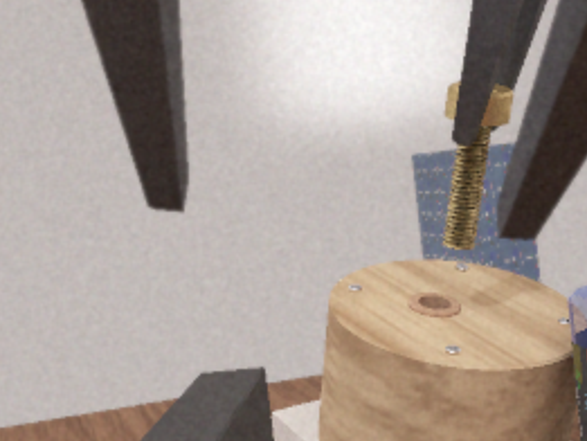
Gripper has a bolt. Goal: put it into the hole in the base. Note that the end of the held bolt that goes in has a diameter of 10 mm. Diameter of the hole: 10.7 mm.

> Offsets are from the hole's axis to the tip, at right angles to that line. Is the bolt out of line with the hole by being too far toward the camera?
Yes

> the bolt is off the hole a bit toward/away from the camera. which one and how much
toward, 6.6 mm

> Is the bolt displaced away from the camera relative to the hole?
No

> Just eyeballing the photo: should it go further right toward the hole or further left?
It should go further left.

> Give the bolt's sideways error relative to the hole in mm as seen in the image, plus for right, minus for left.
+5.0 mm
